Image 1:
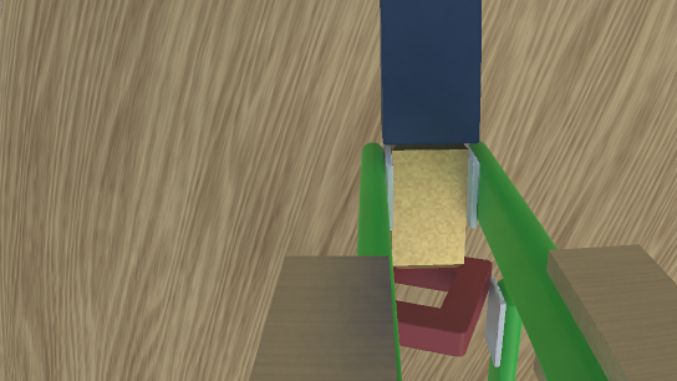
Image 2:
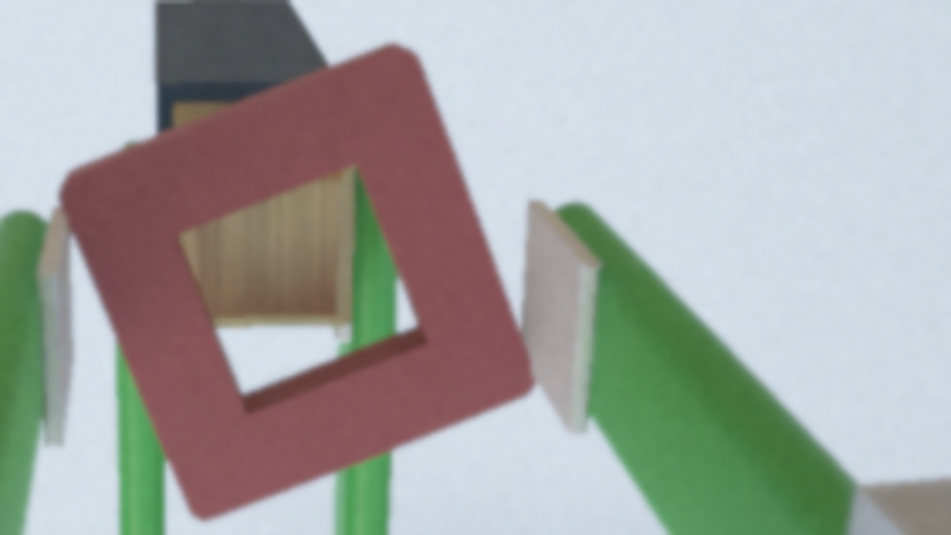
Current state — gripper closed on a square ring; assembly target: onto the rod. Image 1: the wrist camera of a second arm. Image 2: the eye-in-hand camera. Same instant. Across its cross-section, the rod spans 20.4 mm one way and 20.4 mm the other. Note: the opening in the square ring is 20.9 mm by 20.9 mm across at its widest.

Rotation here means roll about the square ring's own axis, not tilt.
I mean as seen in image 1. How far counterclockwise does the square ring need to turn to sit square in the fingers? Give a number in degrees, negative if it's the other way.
21.2
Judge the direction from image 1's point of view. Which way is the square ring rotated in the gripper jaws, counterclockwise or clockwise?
Clockwise
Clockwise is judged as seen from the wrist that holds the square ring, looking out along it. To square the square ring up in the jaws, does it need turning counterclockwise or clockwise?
Clockwise
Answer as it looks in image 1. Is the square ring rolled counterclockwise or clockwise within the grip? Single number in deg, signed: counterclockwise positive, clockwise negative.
-21.2
